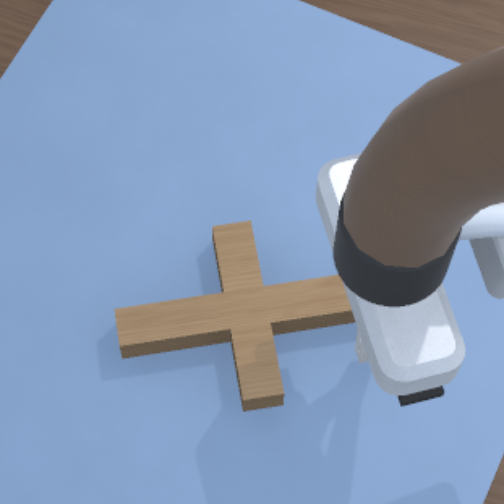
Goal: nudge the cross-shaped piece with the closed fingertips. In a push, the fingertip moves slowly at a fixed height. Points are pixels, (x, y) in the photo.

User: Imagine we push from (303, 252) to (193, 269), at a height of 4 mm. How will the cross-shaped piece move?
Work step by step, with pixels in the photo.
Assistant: In the photo, it goes mostly left.
The center of mass is at (246, 314).
The push's line passes above the center of mass.
Pushing left, above the center of mass, turns it counterclockwise.
Answer: It slides, and turns counterclockwise by about 35° (seen from above).
